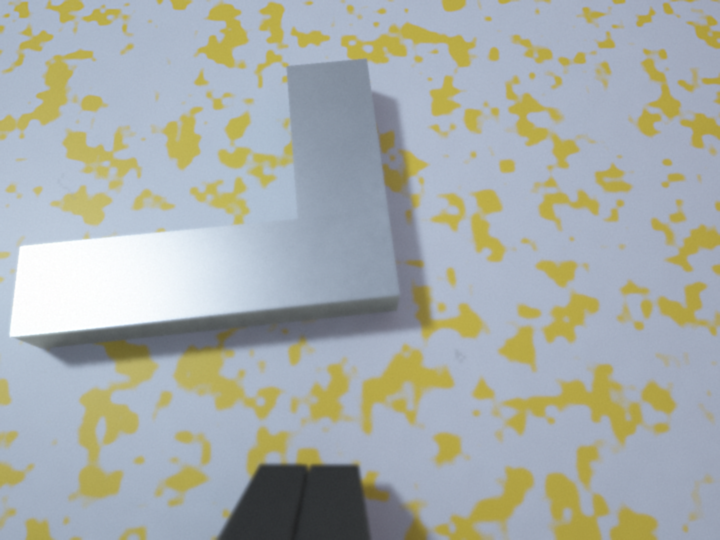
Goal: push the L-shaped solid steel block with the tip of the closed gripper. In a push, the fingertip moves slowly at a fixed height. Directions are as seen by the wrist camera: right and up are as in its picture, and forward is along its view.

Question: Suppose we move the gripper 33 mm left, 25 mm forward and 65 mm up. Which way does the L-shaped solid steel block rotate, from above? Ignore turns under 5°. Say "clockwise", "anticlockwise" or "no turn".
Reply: clockwise
